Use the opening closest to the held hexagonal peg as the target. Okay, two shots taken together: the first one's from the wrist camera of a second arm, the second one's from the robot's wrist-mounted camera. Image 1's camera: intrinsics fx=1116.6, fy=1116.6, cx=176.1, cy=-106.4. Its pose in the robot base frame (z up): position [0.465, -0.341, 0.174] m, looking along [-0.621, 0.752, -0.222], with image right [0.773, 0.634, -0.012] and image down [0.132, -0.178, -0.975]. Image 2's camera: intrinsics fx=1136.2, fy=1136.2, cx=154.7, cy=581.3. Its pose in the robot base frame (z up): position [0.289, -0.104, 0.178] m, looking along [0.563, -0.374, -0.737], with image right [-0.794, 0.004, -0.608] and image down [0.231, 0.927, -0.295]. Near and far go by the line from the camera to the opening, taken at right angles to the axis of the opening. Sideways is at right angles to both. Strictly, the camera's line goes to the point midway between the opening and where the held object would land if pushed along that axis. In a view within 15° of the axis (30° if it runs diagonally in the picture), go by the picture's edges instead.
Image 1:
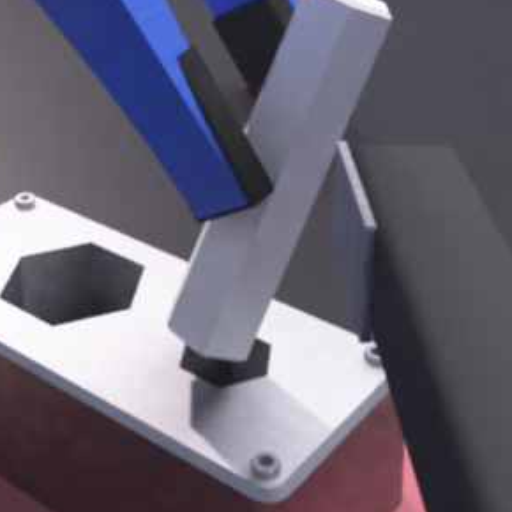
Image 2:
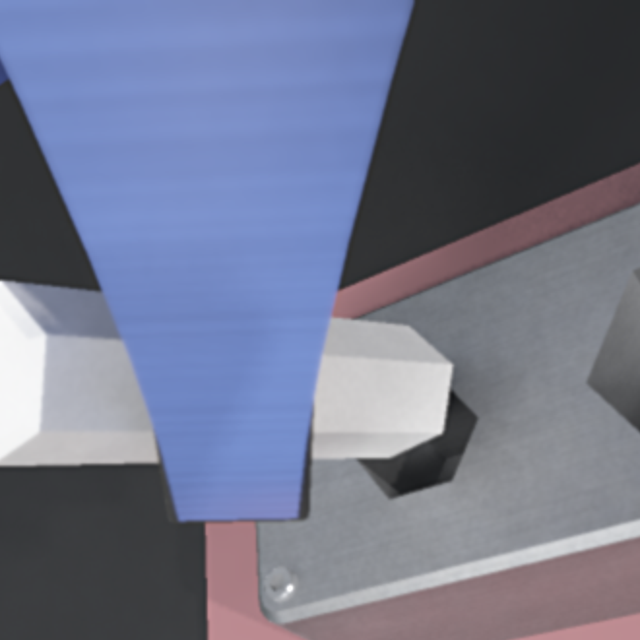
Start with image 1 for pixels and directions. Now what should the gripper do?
Tilt the held hexagonal peg's rear end 22° left and 8° to the near side, pivoting on its tip. Move the held hexagonal peg 3.9 mm right and 2.6 mm to the far side. Then guide it straight in.
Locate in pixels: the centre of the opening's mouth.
[226, 355]
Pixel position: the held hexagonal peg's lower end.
[205, 336]
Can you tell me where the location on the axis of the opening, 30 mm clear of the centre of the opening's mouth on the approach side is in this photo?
[225, 216]
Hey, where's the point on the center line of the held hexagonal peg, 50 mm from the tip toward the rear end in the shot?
[305, 102]
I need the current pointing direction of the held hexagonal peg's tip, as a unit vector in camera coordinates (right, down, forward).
[-0.37, 0.92, 0.10]
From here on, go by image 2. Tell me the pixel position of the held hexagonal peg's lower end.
[404, 392]
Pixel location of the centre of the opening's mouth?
[415, 438]
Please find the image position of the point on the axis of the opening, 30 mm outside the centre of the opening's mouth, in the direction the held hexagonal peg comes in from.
[312, 348]
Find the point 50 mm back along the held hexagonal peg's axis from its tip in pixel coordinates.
[148, 381]
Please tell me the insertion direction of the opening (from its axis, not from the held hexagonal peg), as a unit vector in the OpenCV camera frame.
[0.61, 0.29, 0.74]
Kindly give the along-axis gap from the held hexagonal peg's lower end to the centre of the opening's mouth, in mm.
5.9 mm
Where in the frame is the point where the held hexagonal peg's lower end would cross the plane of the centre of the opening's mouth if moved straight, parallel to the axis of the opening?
[422, 409]
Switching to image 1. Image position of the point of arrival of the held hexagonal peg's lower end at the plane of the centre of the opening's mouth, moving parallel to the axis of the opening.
[205, 363]
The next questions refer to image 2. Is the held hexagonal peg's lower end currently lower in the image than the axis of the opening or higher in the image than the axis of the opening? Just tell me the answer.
higher
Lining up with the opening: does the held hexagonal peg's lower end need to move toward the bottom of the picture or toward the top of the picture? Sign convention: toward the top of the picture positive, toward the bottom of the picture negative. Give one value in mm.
-3.8
